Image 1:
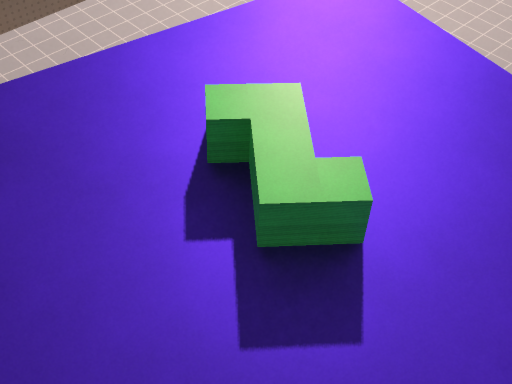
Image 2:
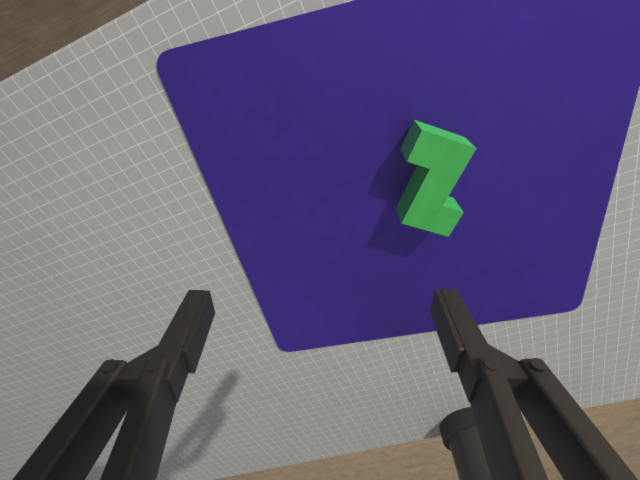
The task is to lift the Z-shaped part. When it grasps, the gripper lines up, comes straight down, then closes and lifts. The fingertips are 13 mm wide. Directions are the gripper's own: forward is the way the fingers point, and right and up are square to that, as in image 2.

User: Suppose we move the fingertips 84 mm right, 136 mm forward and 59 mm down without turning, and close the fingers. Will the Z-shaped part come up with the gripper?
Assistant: No

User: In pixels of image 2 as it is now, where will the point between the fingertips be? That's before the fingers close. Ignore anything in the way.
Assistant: (421, 238)

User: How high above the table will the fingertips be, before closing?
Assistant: 12 mm

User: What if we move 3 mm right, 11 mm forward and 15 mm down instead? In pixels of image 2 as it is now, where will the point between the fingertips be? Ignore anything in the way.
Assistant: (328, 307)

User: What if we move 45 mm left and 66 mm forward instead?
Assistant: (245, 222)

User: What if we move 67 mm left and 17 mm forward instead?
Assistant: (180, 276)

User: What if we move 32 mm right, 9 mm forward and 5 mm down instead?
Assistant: (391, 294)
